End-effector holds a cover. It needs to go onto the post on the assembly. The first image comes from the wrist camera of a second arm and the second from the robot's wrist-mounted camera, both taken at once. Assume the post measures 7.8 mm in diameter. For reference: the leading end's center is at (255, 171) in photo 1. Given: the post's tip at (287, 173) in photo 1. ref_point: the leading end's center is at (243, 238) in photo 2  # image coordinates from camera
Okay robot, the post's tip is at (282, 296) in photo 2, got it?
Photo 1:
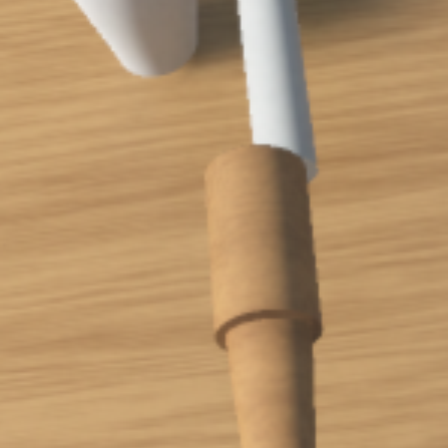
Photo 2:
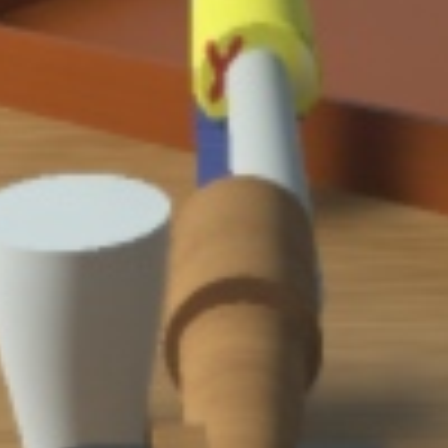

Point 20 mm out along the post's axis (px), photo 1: (306, 314)
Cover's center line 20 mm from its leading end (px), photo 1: (267, 319)
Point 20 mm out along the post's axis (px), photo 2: (294, 402)
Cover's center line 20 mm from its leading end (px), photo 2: (243, 339)
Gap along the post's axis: 3.5 mm
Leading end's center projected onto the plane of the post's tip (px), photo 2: (242, 223)
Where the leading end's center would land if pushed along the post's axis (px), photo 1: (252, 147)

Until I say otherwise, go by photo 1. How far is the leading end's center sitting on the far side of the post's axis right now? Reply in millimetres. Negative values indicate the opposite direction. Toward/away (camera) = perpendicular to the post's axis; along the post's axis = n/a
-7.0

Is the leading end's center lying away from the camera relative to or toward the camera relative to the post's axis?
Toward

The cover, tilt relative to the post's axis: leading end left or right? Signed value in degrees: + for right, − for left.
2

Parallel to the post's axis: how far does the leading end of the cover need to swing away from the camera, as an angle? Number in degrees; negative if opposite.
-1

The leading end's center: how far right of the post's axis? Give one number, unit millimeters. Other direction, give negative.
-3.9

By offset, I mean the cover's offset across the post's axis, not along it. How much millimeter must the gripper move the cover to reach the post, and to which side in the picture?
3.9 mm to the right

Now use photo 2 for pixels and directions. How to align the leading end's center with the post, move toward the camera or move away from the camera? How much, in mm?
Away, 7.5 mm

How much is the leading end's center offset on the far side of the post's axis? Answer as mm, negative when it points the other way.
-7.5
